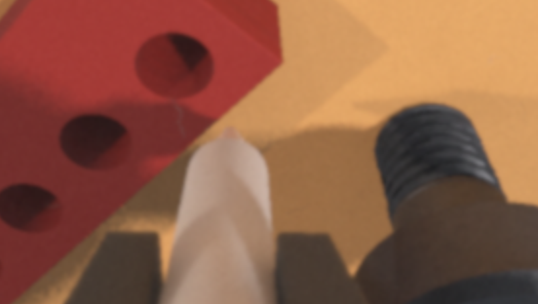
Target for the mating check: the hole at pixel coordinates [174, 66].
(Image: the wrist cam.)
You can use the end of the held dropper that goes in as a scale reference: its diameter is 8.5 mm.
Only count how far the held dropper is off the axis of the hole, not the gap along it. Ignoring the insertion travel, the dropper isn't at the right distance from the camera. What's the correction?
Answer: Bring it closer to the camera.

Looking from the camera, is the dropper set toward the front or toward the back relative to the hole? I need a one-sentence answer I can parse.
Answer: It is set toward the back.

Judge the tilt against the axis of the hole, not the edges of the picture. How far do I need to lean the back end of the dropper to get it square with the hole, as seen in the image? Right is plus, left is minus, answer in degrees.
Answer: 2°

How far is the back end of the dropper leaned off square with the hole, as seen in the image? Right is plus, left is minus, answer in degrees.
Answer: -2°

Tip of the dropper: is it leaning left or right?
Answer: Right.

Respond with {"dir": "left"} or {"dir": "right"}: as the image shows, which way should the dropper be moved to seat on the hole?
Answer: {"dir": "left"}

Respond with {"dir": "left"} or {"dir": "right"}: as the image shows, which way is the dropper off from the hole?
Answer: {"dir": "right"}

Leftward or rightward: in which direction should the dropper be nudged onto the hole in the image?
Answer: Leftward

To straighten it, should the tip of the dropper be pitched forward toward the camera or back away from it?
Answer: The tip should be pitched forward toward the camera.
